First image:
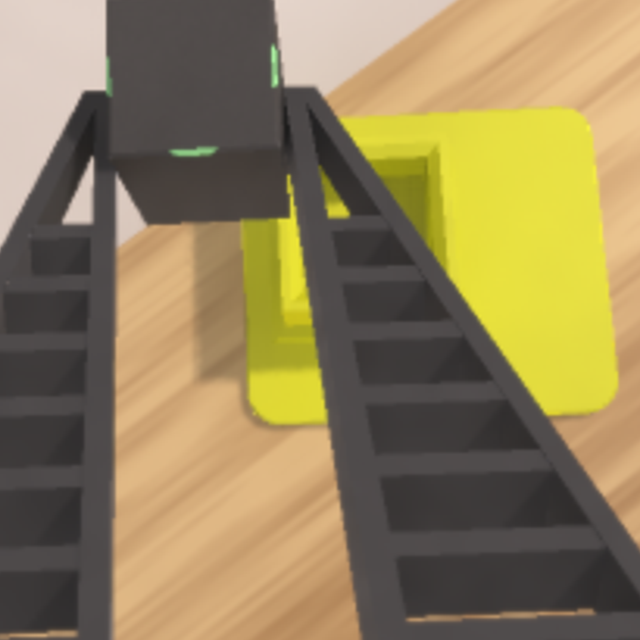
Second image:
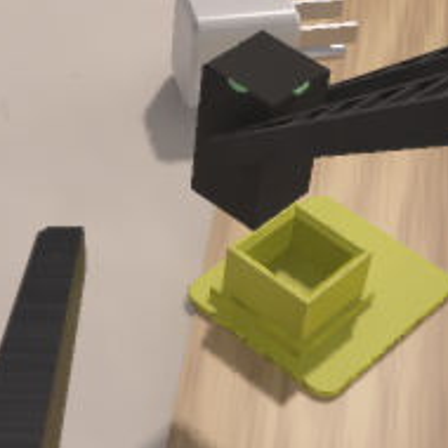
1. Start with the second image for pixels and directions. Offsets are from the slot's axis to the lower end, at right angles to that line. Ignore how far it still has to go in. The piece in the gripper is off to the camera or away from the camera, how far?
To the camera, 14 mm.
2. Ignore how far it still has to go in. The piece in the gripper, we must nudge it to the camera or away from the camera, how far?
Away from the camera, 14 mm.
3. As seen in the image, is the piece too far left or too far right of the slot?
Too far left
